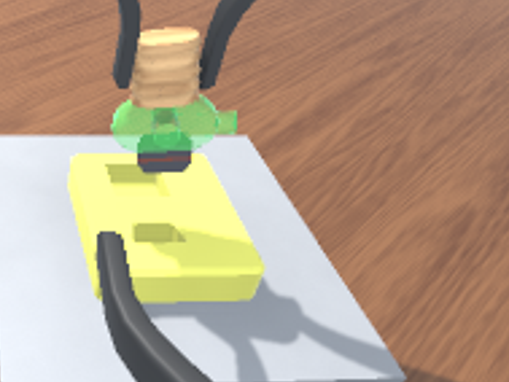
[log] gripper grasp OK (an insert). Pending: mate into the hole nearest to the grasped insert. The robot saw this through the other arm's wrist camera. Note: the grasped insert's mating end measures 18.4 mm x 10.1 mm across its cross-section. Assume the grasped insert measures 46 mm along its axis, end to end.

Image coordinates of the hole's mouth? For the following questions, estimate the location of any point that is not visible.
x=156, y=231

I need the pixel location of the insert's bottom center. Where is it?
x=164, y=167

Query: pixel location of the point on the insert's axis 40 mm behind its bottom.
x=164, y=56

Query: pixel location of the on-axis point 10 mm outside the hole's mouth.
x=162, y=210

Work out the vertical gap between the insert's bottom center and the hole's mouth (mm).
21.4 mm

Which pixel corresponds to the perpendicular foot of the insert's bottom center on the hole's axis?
x=169, y=183

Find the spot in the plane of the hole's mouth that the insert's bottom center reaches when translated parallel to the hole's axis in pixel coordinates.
x=152, y=214

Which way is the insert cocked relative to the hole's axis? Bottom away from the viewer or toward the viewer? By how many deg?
toward, 3°

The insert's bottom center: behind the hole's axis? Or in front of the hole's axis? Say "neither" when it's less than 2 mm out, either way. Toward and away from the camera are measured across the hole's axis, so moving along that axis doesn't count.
behind

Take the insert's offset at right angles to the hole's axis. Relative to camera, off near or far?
Far

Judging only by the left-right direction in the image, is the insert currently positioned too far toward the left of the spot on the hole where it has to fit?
Yes

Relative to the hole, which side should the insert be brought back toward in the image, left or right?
Right

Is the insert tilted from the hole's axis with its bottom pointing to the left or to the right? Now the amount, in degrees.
right, 12°

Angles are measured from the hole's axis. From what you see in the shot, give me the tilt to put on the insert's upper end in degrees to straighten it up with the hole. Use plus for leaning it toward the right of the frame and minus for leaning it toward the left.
12°

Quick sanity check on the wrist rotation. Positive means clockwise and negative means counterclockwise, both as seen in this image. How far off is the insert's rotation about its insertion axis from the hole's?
12°

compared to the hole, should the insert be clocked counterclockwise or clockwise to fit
counterclockwise
